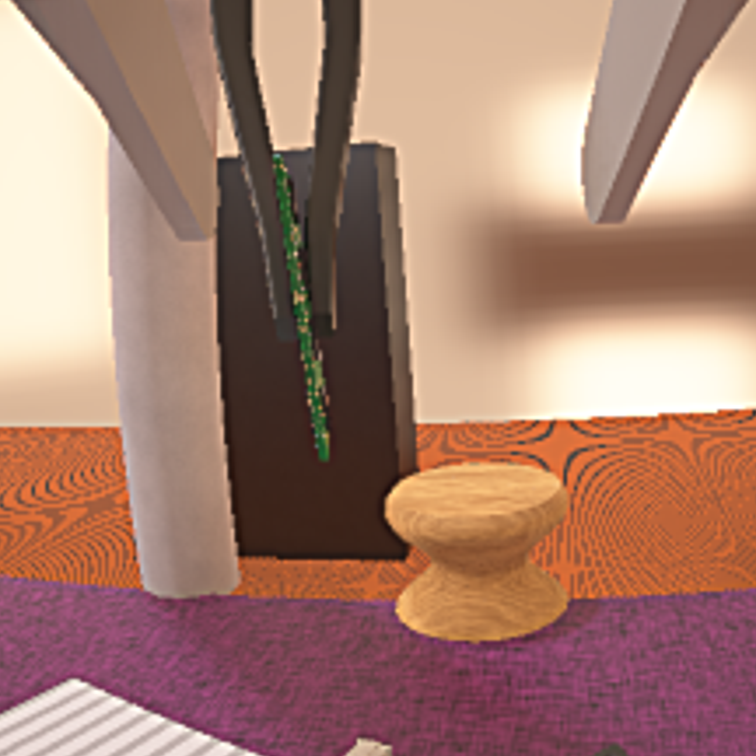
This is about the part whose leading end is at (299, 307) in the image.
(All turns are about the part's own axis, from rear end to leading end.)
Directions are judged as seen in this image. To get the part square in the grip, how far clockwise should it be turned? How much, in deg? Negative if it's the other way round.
4
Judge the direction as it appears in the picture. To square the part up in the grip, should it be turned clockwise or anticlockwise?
Clockwise
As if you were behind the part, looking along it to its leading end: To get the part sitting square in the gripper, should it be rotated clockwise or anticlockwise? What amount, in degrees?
Anticlockwise, 4°
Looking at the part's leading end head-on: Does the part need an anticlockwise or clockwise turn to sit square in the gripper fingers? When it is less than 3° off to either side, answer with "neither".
Clockwise
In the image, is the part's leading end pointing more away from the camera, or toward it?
Toward
